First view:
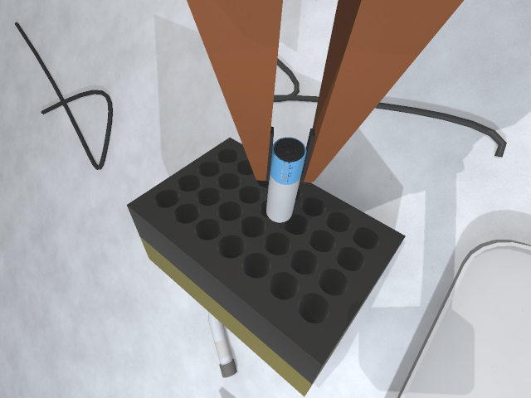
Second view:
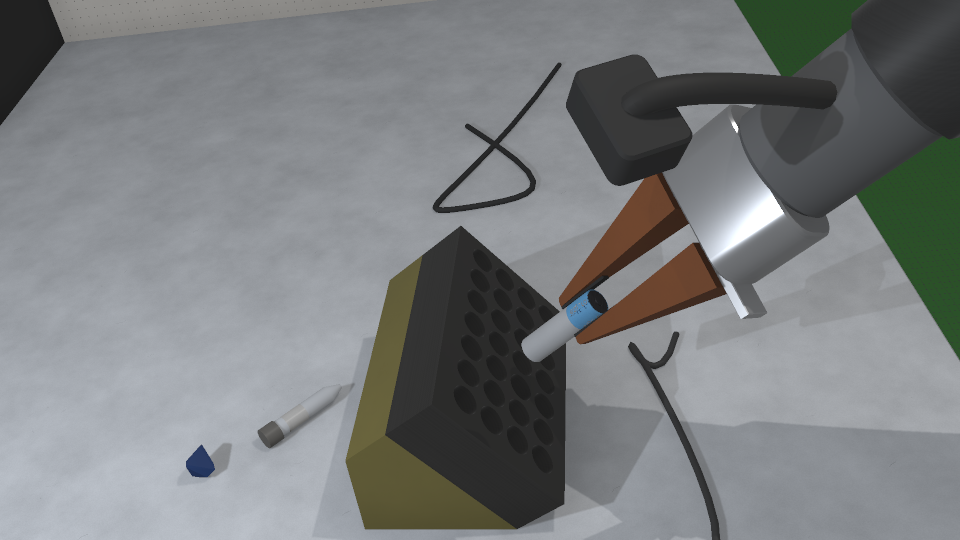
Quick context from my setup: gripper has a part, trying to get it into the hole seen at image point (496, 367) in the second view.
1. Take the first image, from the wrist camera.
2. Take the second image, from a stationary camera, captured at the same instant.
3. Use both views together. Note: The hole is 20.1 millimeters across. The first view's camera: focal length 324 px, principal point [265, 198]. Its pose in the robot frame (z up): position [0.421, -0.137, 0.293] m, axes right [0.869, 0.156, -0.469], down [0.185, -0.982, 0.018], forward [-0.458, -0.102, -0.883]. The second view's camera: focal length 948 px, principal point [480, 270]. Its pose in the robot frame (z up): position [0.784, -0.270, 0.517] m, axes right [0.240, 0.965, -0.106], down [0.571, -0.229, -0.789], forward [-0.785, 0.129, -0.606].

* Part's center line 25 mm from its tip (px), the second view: [556, 332]
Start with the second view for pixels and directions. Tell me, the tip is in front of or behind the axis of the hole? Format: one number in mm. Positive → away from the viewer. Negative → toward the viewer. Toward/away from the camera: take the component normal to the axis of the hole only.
9.7
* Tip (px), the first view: [279, 211]
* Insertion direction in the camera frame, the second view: [-0.71, 0.52, 0.48]
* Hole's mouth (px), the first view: [277, 243]
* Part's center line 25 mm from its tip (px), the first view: [282, 191]
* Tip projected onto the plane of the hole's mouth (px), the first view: [276, 232]
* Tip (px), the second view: [531, 350]
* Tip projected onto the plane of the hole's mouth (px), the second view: [505, 367]
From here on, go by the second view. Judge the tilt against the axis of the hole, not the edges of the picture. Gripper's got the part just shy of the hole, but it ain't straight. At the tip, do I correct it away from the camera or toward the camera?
Toward
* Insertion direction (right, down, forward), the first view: [-0.04, 0.67, 0.74]
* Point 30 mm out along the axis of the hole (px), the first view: [280, 217]
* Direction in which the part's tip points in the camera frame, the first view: [-0.05, 0.53, 0.84]
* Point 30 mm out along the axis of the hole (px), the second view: [529, 346]
